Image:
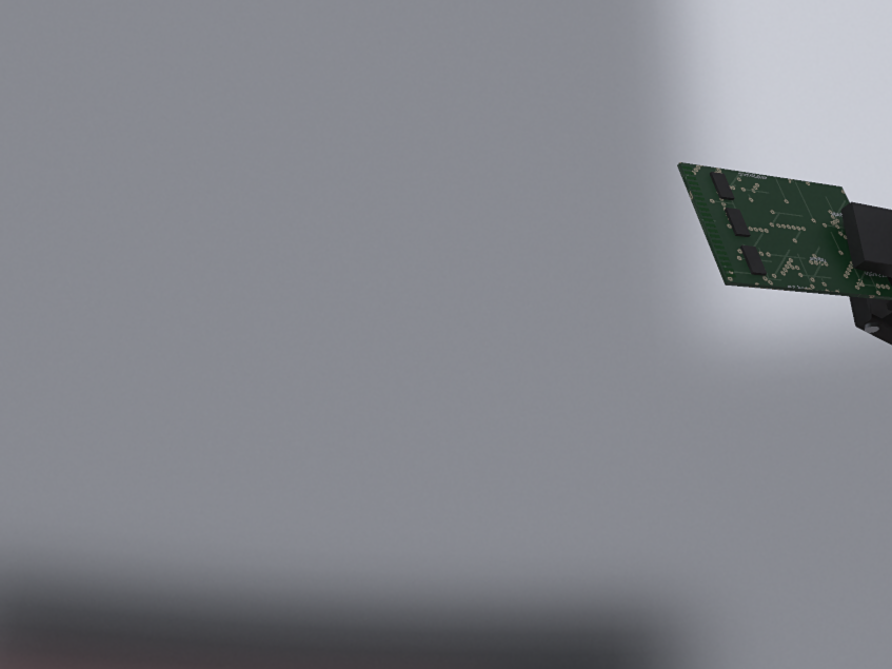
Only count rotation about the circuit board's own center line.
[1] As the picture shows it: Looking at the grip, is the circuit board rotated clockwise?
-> No

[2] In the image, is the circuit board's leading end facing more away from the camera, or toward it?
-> Toward
